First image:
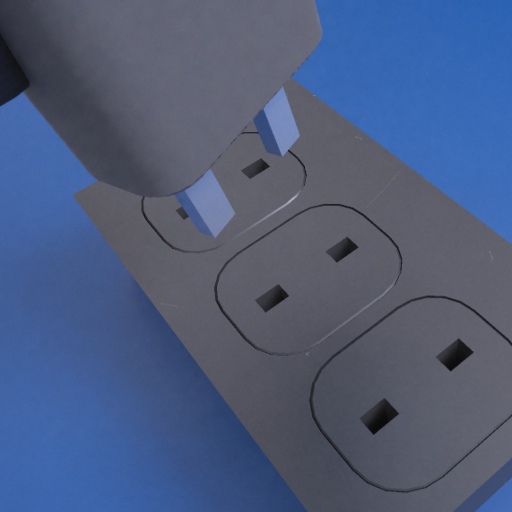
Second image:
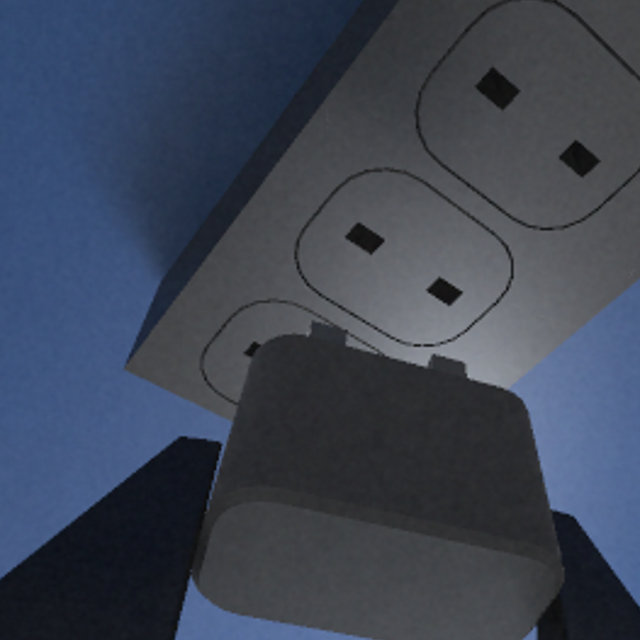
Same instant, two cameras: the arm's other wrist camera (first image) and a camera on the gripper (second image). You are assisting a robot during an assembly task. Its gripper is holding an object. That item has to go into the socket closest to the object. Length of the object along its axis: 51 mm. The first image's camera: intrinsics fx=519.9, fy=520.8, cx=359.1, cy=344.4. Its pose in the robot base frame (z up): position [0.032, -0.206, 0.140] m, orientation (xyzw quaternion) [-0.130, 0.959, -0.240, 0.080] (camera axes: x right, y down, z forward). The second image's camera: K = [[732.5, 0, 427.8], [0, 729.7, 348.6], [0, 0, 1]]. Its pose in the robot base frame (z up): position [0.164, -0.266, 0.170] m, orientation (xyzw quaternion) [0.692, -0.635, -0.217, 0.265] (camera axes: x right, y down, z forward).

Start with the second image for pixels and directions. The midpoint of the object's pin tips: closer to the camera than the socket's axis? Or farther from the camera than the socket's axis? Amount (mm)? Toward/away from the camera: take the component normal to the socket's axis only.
Closer, 4.0 mm
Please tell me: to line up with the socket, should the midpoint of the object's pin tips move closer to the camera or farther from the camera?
Farther
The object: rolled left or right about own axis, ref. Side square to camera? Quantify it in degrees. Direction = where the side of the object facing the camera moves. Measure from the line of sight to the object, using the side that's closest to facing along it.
Right, 16°
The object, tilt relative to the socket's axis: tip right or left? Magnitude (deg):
0°
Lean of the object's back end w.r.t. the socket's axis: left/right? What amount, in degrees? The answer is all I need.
0°
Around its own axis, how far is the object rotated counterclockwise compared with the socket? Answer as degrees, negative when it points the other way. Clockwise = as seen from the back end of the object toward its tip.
+20
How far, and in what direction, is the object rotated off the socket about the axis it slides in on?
20 degrees counterclockwise
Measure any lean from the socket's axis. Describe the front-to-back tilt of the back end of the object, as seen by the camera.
Leaning toward the camera
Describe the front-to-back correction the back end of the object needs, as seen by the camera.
Leaning away from the camera
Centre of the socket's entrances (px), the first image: (307, 273)
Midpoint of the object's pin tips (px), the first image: (252, 183)
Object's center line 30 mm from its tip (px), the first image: (176, 27)
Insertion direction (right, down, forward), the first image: [0.09, 0.48, 0.87]
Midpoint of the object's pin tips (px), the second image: (387, 349)
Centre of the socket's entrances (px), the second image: (405, 265)
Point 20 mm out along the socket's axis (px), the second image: (407, 322)
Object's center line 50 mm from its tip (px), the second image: (380, 579)
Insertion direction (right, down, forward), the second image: [-0.04, -0.64, 0.77]
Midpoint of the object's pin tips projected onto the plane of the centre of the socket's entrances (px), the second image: (388, 250)
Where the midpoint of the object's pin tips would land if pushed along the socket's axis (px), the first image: (288, 283)
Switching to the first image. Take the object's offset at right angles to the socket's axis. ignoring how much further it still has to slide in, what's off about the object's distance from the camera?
it's too close
